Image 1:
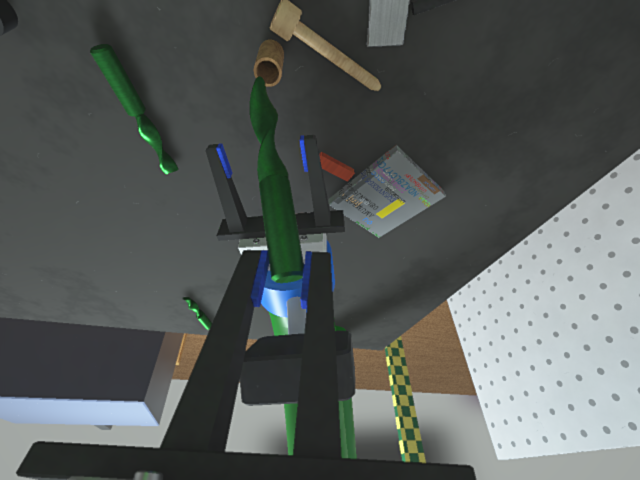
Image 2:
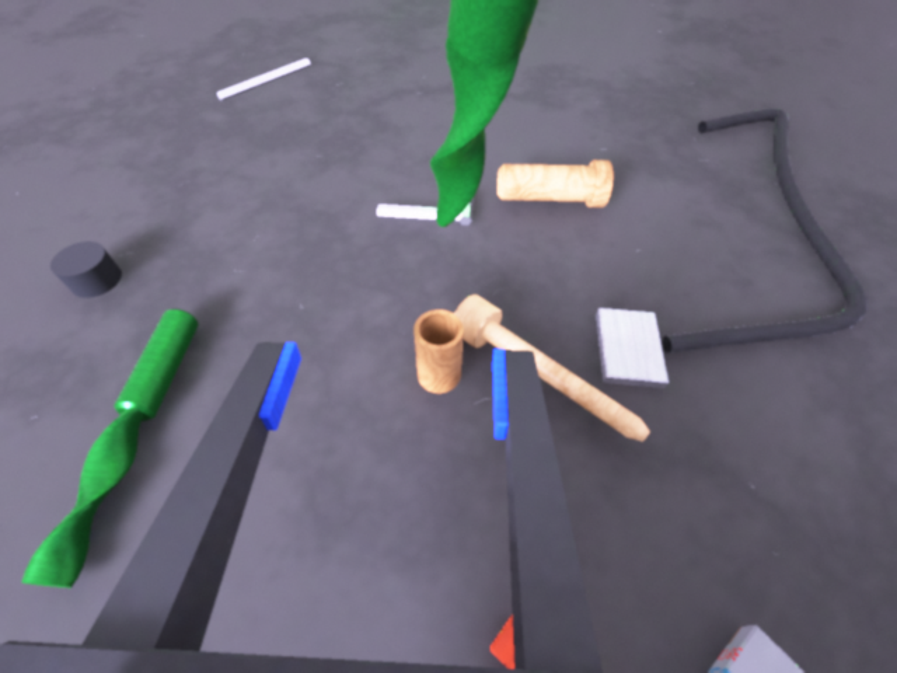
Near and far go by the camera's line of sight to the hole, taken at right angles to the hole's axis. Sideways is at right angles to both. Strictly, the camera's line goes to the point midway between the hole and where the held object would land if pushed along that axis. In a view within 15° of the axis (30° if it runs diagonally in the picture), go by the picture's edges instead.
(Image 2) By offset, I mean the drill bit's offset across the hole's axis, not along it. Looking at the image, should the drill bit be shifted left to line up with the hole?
Yes

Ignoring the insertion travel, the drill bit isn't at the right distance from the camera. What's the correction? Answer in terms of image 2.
Bring it closer to the camera.

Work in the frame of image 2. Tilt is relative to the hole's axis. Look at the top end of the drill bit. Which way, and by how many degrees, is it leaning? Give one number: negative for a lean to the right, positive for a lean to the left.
-6.3°

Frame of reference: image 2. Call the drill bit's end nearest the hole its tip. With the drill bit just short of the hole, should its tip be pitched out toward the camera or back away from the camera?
Out toward the camera
